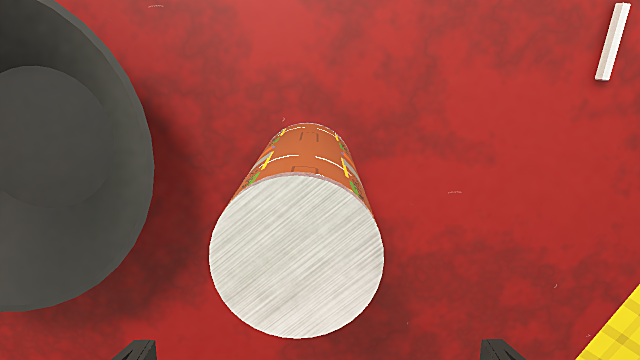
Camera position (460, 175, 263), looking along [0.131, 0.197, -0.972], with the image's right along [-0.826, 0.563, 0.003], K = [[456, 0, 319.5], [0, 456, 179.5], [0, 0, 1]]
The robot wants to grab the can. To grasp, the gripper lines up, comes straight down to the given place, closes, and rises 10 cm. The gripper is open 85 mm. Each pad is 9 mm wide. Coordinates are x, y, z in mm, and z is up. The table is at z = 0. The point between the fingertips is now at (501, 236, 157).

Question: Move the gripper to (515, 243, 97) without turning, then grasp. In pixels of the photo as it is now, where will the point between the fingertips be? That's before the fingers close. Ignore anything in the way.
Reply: (300, 294)

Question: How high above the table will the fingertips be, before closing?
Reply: 97 mm

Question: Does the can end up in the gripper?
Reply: No

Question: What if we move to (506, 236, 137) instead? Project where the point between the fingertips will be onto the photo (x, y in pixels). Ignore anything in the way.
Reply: (307, 322)

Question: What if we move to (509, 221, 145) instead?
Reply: (268, 304)

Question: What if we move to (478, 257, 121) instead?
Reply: (408, 301)
